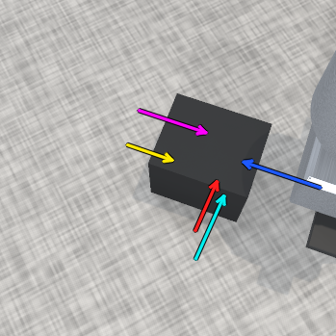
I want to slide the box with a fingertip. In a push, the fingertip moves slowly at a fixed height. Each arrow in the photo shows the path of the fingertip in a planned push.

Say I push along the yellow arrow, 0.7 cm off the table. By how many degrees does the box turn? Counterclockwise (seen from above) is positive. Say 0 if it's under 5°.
0
